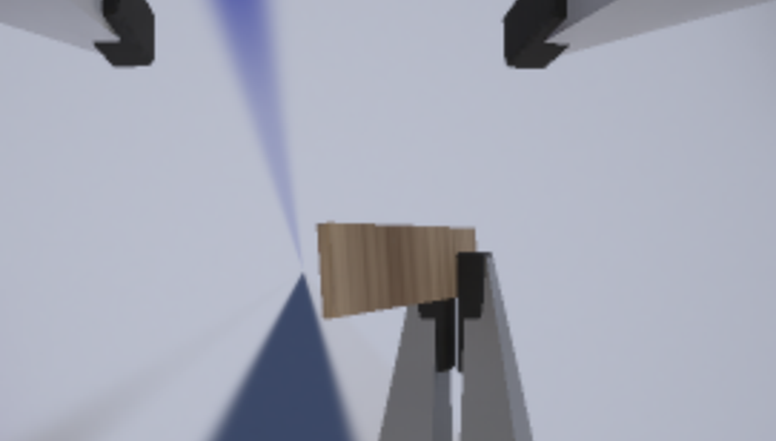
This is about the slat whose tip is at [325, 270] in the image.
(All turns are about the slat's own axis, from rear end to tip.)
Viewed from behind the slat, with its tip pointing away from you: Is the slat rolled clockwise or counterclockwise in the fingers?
Clockwise
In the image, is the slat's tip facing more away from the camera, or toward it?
Toward
